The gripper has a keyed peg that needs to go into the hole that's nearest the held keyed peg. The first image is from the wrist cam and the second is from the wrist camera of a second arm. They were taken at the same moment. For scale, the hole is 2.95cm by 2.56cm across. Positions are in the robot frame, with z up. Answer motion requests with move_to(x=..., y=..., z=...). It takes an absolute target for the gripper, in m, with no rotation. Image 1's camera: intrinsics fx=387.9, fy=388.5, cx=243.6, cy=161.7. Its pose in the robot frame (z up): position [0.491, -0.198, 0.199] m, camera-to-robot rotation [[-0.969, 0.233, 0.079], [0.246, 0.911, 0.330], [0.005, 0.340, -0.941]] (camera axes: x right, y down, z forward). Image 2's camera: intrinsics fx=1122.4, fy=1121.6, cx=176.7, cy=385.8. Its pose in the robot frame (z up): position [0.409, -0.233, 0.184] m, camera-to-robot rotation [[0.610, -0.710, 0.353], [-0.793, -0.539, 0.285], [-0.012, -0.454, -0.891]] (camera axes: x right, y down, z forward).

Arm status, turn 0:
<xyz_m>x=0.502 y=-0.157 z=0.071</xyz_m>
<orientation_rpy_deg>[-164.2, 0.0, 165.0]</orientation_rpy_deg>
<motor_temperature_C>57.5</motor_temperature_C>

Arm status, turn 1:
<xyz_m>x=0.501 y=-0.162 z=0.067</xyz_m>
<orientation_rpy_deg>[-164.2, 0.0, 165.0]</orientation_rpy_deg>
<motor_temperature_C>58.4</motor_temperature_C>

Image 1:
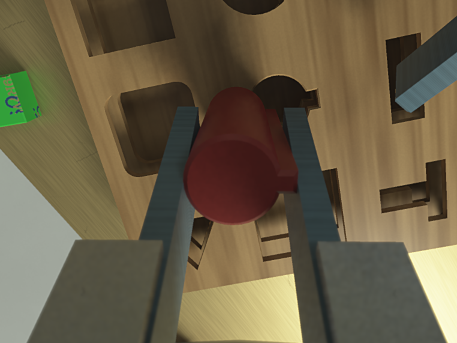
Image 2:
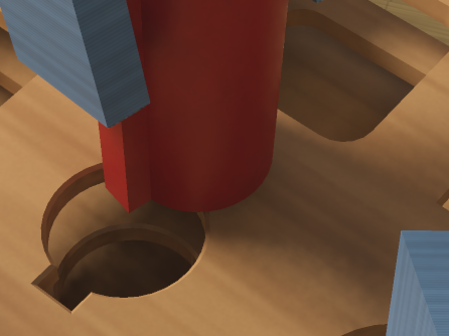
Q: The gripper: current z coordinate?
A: 0.067 m
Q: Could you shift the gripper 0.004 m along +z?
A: move_to(x=0.501, y=-0.162, z=0.071)
